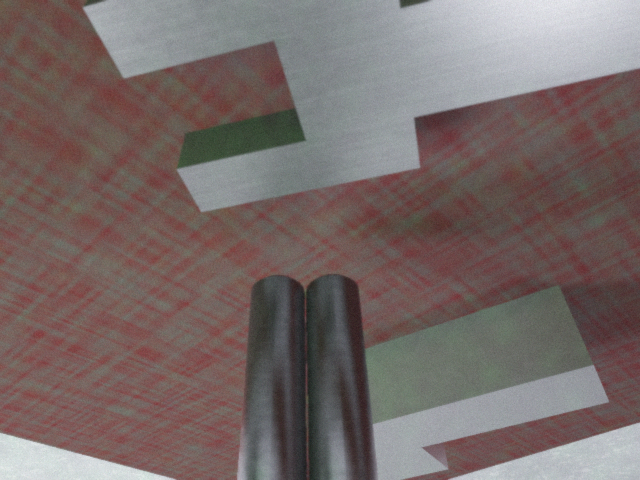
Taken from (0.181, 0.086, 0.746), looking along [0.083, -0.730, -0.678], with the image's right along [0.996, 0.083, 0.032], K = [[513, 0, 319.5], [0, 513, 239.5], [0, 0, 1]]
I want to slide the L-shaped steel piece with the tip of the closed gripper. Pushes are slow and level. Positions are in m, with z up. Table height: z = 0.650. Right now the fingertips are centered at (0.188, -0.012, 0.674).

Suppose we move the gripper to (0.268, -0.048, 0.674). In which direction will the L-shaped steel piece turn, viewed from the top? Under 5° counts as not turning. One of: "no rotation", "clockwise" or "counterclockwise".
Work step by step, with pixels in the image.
The push goes from (305, 296) to (563, 375).
In the image, it goes mostly right.
The center of mass is at (433, 395). Projected to the push's height, it's at (438, 421).
The push's line passes above the center of mass.
Pushing right, above the center of mass, turns it clockwise.
Answer: clockwise
